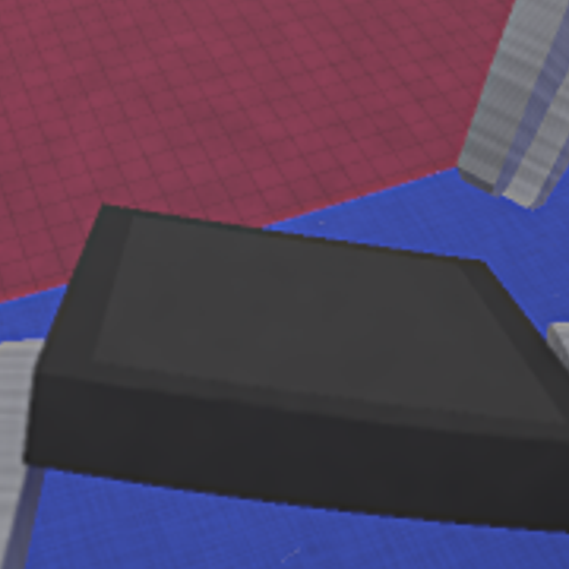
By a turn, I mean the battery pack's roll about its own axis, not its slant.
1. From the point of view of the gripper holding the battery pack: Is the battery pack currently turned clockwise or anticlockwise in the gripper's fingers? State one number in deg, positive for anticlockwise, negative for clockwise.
-11
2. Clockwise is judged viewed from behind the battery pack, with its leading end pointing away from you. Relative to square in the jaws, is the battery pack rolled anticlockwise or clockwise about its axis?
clockwise
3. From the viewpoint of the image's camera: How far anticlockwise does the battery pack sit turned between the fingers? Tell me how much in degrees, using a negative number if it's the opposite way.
-11
